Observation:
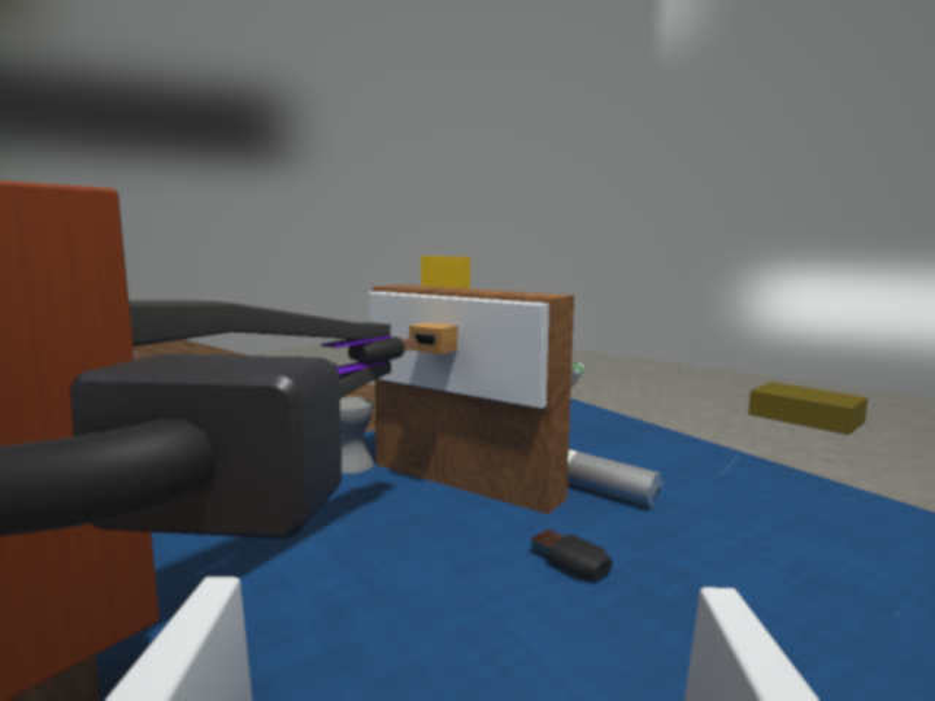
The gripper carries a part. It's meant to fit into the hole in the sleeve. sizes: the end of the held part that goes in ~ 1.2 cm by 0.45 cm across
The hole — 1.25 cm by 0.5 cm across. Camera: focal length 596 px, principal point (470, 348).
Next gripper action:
It's lined up and straight, so slide it straight in.
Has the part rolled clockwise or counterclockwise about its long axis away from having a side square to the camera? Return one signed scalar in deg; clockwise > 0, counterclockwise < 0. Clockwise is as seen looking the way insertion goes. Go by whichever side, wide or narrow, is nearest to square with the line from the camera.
14.4
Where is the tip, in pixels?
(408, 343)
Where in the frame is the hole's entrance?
(424, 339)
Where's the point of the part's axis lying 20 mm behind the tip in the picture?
(379, 348)
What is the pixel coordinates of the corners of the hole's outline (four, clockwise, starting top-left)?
(415, 333), (434, 335), (434, 345), (415, 343)
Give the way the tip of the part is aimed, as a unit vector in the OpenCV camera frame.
[0.58, -0.14, 0.80]
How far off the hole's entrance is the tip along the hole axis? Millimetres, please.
12.6 mm
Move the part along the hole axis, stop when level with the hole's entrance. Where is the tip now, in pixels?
(424, 339)
